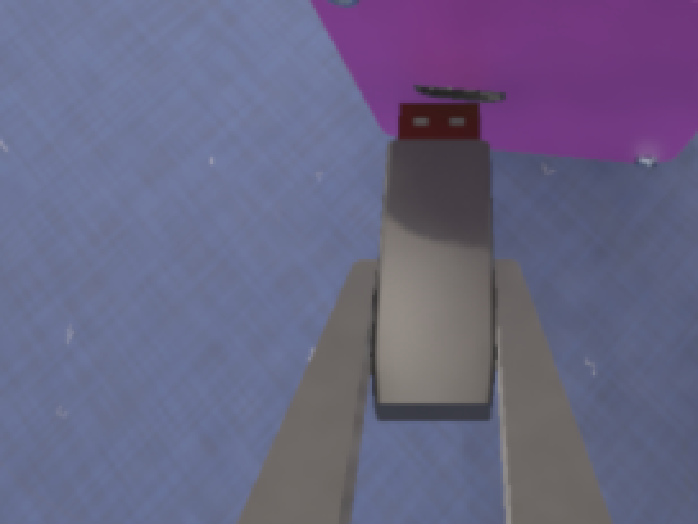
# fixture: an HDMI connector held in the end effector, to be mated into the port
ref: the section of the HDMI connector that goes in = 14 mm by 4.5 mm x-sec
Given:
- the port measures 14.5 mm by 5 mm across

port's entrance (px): [459, 94]

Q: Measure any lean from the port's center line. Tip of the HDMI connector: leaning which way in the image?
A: Left

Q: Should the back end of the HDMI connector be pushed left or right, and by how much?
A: Left, 5.0°
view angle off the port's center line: 72.4 degrees
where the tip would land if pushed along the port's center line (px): [441, 94]

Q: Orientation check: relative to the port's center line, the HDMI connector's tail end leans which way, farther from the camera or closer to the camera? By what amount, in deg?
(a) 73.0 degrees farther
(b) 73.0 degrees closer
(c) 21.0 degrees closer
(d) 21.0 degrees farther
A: c

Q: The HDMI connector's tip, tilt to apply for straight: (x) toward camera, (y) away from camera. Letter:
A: x
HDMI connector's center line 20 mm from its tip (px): [437, 211]
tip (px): [440, 109]

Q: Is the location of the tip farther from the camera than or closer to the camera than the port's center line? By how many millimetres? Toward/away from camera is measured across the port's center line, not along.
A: 2 mm farther
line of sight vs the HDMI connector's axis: 52.8 degrees
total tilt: 21.5 degrees
